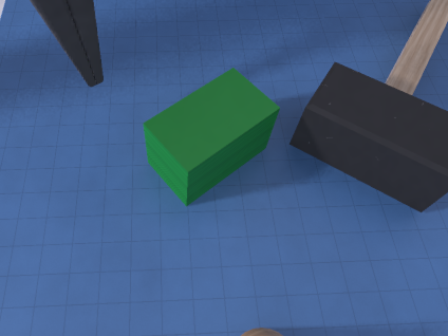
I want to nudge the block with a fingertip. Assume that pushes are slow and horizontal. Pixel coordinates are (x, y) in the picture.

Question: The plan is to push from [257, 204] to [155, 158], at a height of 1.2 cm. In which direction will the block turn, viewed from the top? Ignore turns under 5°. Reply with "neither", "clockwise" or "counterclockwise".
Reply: clockwise
